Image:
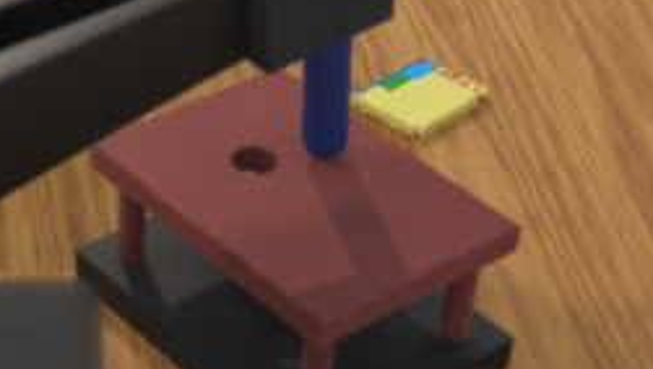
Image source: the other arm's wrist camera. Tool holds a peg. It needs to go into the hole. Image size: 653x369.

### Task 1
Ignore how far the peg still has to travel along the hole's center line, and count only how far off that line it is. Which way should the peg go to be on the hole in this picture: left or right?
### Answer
left
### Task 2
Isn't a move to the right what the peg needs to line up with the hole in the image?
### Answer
No
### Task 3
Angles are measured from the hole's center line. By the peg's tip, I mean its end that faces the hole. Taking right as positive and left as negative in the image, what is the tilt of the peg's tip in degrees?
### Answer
4°
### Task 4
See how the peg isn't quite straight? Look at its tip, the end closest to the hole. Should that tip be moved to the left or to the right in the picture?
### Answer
Left
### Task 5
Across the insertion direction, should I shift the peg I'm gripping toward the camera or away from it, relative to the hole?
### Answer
I should shift it toward the camera.
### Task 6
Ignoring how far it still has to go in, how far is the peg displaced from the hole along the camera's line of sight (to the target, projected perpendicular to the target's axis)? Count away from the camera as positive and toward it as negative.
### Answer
+3.0 mm
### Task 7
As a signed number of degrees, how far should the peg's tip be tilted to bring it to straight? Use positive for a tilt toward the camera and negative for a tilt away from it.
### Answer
+3°
